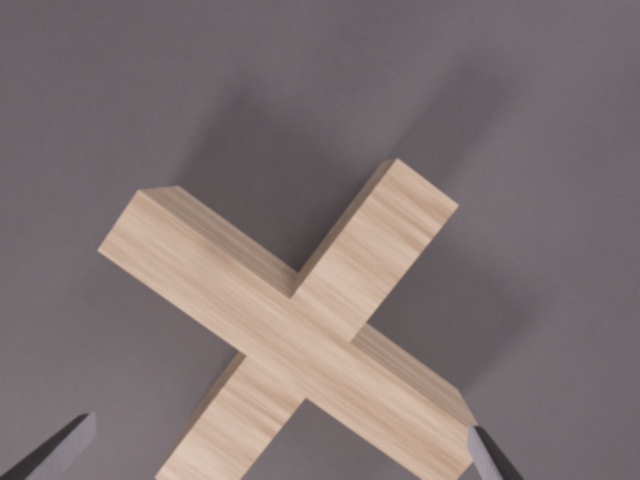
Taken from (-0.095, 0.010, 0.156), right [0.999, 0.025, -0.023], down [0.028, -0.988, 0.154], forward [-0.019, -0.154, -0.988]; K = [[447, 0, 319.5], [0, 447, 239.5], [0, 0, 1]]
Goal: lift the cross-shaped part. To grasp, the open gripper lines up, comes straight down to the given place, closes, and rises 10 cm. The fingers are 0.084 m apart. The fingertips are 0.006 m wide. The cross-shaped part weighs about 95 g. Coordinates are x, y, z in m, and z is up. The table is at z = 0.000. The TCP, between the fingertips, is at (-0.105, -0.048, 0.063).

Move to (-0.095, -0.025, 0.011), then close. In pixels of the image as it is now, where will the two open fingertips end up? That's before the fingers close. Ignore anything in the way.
(204, 275) and (456, 281)

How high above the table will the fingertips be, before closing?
0.011 m

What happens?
A finger hits the cross-shaped part on the way in.

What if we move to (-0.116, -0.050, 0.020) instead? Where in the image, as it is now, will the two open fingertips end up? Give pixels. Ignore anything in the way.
(130, 355) and (390, 362)
